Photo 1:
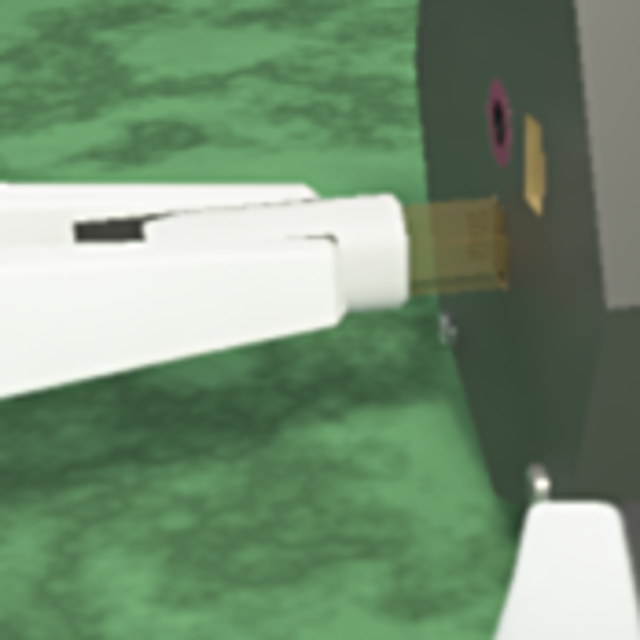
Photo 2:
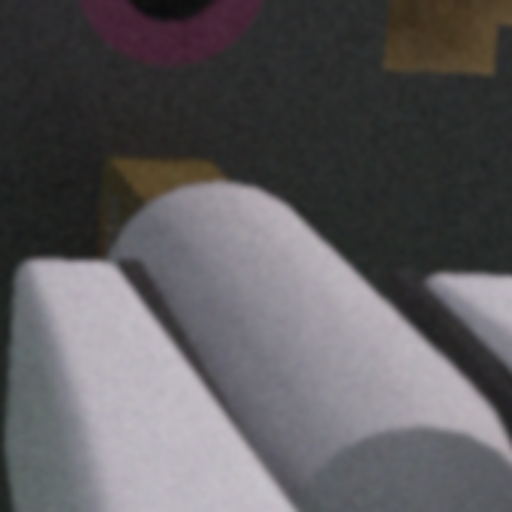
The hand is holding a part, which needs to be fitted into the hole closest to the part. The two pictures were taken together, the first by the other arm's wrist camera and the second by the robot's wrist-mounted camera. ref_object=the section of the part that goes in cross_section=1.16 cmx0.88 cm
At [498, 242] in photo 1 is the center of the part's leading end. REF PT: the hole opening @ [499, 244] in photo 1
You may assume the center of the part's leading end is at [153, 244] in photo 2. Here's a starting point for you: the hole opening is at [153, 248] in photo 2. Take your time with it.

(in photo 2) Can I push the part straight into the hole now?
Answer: Yes. It's lined up and straight, so slide it straight in.
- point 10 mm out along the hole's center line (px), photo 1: [433, 250]
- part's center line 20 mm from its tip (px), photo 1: [364, 254]
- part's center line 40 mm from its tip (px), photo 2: [335, 488]
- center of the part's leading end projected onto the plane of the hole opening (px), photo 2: [153, 244]
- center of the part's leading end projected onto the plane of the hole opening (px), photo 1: [499, 242]
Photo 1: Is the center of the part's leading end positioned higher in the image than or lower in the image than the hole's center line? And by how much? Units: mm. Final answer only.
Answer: higher, 0.3 mm
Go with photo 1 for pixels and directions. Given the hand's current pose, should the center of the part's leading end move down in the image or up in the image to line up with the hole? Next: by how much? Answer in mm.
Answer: down, 0.3 mm
